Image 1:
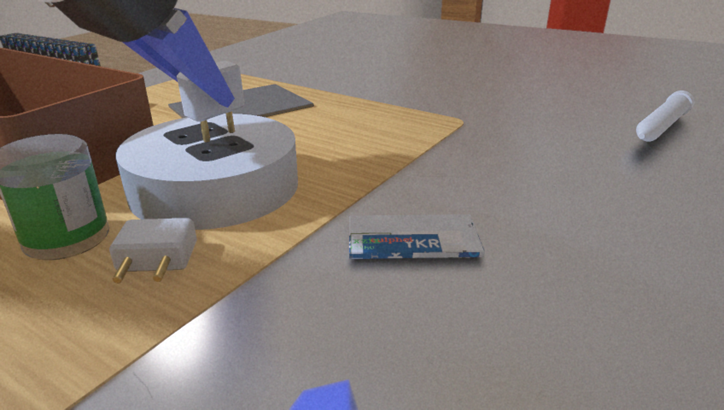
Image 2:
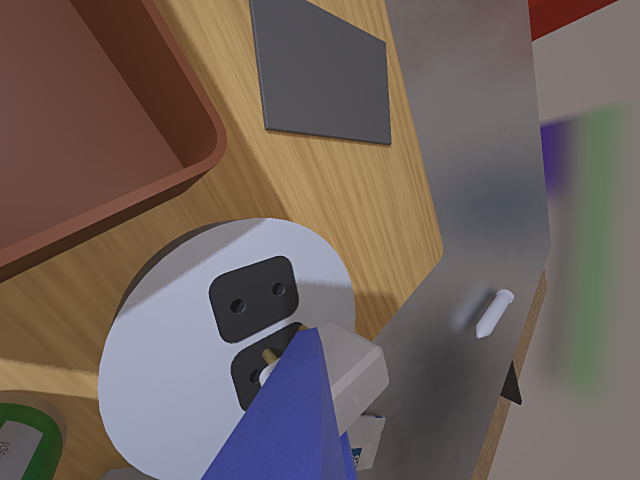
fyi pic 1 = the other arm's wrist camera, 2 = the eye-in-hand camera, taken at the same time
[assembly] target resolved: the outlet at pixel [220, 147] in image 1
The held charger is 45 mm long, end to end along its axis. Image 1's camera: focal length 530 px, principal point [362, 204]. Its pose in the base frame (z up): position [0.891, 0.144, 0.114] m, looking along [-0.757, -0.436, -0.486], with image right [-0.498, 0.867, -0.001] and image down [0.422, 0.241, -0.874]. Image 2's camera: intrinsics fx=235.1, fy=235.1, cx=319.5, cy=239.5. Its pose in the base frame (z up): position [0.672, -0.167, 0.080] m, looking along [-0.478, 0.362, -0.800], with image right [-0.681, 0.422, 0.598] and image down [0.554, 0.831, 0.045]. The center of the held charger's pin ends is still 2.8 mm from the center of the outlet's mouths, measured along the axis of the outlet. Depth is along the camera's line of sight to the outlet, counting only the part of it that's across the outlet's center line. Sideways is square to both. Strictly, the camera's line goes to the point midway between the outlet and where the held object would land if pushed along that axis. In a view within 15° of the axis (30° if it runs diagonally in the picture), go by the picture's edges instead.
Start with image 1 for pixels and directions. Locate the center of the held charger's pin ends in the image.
[219, 136]

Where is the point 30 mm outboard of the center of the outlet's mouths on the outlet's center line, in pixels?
[213, 101]

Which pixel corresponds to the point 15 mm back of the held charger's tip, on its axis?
[216, 114]

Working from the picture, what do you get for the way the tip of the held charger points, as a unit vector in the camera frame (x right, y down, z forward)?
[0.01, 0.85, 0.52]

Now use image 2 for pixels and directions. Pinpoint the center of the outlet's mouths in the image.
[275, 364]

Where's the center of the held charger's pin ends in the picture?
[284, 340]

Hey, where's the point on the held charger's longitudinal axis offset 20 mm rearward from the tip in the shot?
[308, 362]

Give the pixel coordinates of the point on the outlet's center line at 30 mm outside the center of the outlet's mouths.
[313, 403]

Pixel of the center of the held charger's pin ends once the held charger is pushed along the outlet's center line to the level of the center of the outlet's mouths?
[282, 338]

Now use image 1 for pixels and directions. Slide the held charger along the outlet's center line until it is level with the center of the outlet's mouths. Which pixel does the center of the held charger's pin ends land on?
[220, 140]

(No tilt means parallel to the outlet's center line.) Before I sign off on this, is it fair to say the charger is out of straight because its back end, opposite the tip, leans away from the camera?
No

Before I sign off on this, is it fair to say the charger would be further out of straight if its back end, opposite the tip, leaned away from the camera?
No

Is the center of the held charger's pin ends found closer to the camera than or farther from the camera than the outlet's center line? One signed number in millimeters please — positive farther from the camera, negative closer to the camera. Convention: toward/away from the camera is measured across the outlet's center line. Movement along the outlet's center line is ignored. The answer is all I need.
12.0

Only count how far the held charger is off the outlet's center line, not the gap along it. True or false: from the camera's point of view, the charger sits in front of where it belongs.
False

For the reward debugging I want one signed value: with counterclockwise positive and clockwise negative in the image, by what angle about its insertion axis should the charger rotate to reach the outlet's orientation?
-6°

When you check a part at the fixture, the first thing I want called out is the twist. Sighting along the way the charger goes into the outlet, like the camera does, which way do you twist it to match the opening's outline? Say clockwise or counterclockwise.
clockwise
